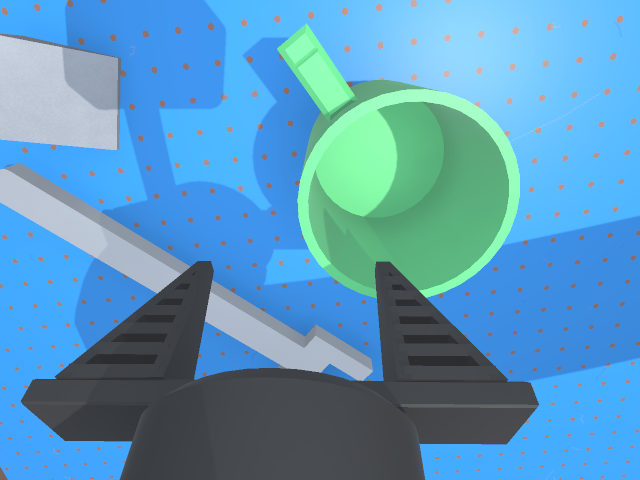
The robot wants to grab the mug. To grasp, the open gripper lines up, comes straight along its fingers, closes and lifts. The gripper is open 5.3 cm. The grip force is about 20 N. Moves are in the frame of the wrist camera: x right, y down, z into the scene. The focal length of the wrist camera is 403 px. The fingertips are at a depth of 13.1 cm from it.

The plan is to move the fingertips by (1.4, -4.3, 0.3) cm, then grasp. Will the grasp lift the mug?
Yes.

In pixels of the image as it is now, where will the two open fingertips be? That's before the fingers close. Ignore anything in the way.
(256, 135) and (416, 134)

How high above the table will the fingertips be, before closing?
7.4 cm
